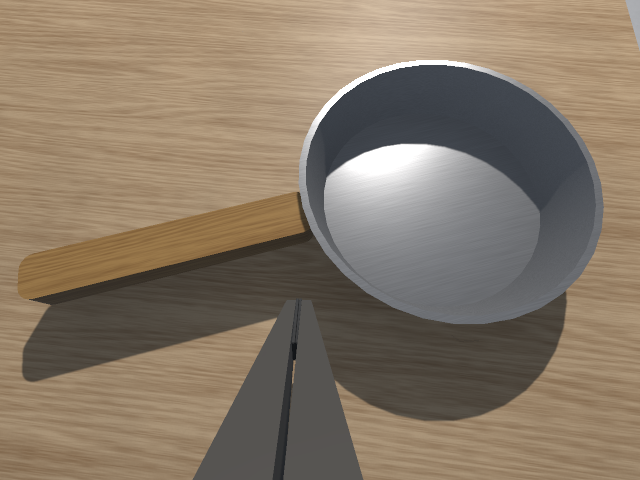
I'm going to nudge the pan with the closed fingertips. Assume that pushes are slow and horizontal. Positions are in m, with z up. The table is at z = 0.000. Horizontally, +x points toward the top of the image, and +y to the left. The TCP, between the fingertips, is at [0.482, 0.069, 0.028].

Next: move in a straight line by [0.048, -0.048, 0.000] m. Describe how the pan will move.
It slides along with almost no turn.
